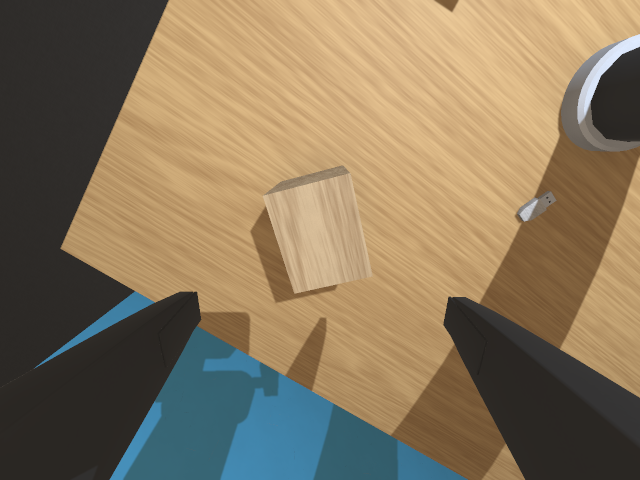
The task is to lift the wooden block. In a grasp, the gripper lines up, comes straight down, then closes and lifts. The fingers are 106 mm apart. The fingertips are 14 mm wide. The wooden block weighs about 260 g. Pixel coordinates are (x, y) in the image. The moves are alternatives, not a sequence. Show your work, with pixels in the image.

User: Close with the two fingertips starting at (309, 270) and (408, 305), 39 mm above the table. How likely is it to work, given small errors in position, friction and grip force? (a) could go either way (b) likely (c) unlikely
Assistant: Way in: a finger hits the wooden block at (306, 290).
Answer: c

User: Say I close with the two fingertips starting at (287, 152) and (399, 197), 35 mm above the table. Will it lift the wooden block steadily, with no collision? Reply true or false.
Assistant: Way in: clear.
The fingers overlap it by 50 mm from their tips.
They meet a corner or a slope.
That's too steep for friction to hold.
Answer: false
